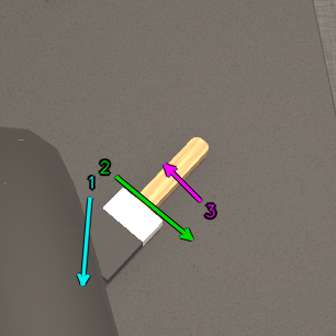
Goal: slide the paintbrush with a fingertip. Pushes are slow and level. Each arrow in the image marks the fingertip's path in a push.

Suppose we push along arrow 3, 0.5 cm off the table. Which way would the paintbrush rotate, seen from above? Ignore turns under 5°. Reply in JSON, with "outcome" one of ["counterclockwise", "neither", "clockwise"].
{"outcome": "counterclockwise"}
